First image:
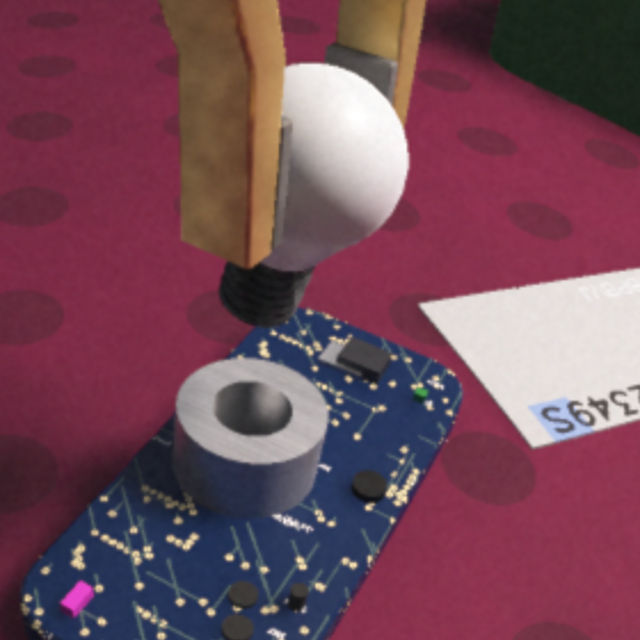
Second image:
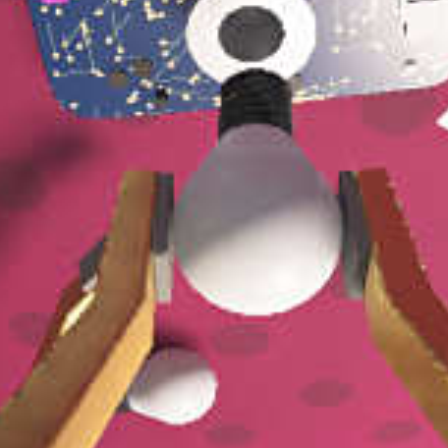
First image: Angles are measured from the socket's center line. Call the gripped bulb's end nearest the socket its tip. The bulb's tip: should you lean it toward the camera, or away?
toward
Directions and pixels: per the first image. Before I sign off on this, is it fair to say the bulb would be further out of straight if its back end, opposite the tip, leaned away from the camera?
No
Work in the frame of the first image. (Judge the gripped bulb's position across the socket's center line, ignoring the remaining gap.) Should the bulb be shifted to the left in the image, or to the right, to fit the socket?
It should be shifted to the right.
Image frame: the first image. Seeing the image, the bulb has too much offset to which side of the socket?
The left
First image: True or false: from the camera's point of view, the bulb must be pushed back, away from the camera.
False
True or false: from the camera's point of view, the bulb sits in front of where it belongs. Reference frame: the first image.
False
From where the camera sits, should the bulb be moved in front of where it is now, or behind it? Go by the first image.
in front
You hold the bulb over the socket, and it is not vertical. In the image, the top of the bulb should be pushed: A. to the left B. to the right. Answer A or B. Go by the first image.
A
